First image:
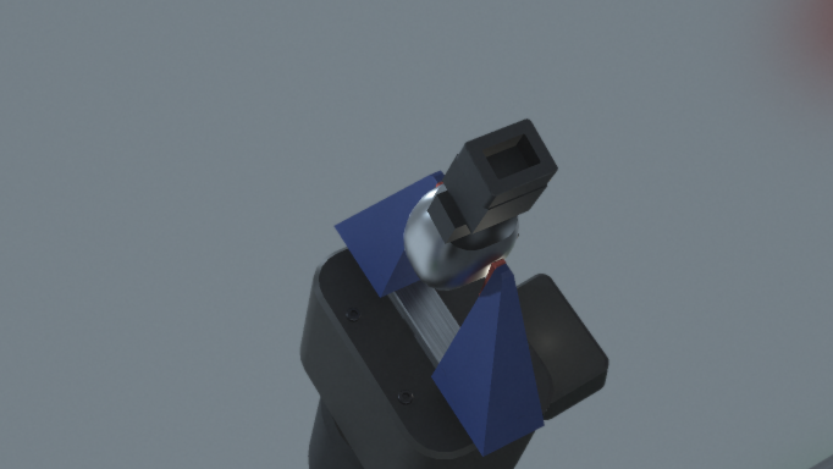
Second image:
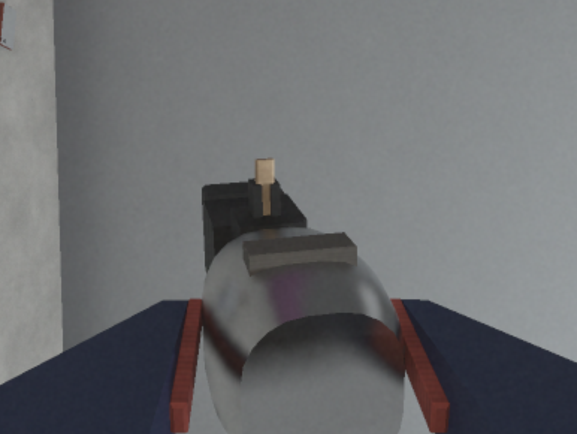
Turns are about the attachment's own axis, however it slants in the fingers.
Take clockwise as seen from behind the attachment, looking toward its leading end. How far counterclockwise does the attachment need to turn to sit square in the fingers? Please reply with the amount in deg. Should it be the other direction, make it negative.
-2
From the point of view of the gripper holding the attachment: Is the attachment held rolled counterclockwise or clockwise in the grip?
counterclockwise
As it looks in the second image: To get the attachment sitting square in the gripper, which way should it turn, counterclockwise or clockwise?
clockwise
